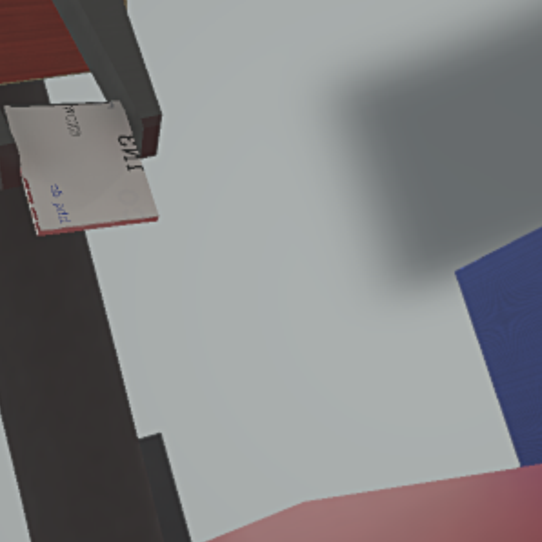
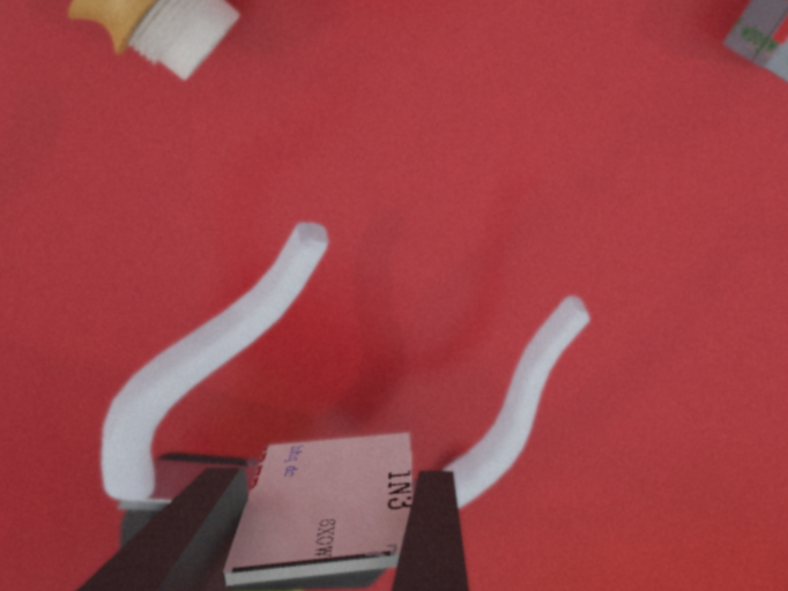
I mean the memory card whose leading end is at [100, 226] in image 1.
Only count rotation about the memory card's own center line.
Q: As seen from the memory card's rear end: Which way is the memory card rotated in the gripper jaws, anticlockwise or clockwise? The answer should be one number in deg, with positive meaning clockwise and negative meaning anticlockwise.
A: -2
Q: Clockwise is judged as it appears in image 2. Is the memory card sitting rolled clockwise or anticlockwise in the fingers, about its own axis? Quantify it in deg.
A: Anticlockwise, 2°
